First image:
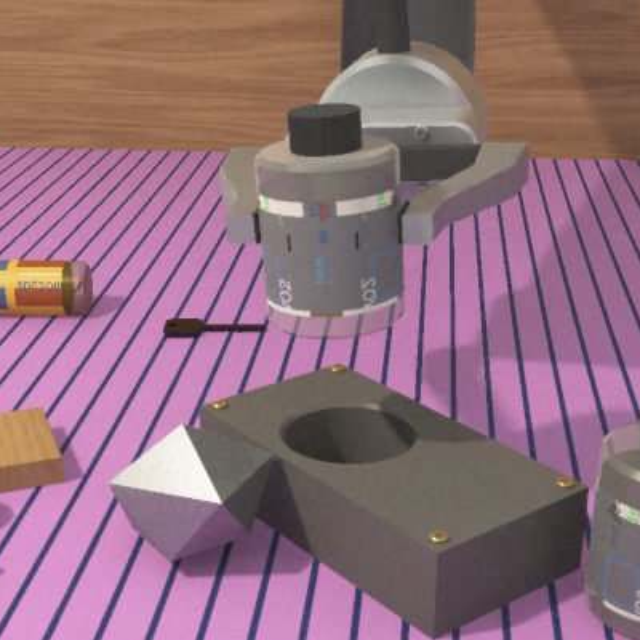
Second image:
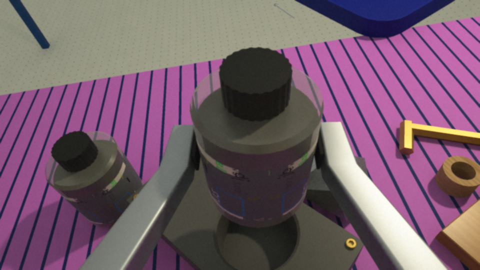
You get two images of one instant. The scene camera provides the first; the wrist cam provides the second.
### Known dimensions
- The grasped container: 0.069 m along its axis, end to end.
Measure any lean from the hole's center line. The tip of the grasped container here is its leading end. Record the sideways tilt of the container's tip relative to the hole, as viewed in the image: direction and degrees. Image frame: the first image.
Right, 4°

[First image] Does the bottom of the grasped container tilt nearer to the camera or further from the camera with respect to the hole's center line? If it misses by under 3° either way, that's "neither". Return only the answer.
neither

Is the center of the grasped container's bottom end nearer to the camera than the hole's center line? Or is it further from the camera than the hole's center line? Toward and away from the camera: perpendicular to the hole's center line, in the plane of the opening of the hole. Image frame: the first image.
nearer
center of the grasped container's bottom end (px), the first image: [336, 317]
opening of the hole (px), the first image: [349, 431]
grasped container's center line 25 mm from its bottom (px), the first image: [332, 245]
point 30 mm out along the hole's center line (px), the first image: [350, 353]
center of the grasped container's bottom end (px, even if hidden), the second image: [257, 183]
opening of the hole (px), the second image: [256, 230]
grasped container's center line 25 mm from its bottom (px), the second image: [256, 152]
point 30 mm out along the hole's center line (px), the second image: [251, 206]
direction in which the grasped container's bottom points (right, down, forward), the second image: [0.05, 0.64, 0.77]
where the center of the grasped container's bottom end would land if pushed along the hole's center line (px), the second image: [262, 223]
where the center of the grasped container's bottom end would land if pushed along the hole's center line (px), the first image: [336, 435]
